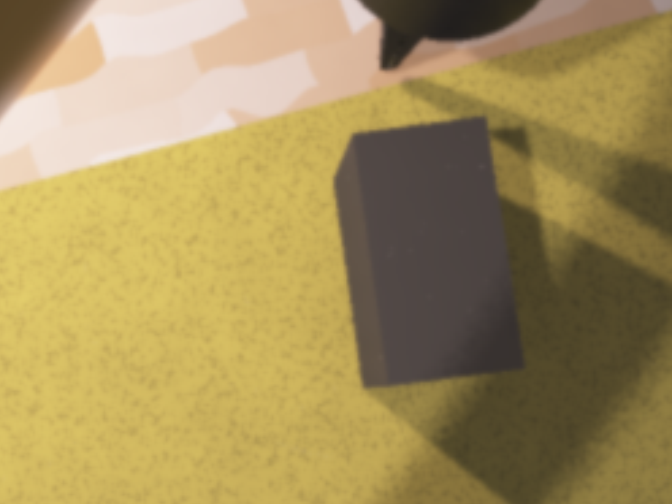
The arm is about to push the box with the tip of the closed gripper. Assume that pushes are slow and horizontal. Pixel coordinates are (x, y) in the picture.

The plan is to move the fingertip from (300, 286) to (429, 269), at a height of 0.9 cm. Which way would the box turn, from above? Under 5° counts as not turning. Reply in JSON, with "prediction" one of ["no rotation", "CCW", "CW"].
{"prediction": "no rotation"}

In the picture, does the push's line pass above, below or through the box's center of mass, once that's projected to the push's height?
Through it

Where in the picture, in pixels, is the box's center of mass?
(418, 264)

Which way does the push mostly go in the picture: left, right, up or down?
right
